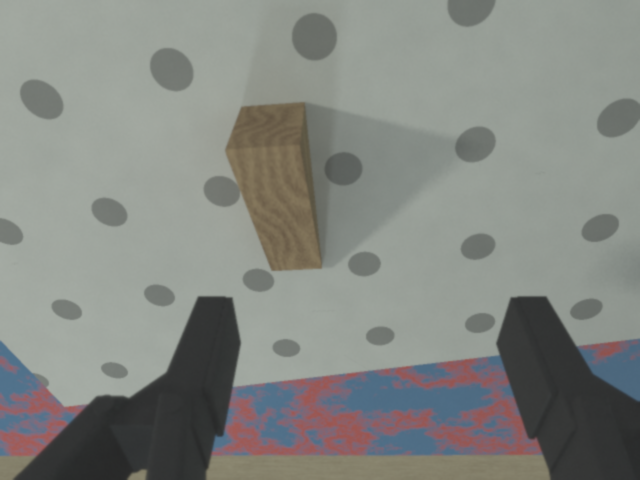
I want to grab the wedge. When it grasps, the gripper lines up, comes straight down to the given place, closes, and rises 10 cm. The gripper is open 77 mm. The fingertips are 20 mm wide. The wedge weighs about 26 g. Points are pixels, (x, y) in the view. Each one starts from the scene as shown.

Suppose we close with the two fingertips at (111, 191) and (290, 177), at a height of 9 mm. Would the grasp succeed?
No.

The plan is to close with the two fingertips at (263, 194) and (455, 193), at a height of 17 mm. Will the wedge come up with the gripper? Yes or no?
No

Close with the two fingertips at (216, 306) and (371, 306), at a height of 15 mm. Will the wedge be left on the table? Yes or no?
Yes
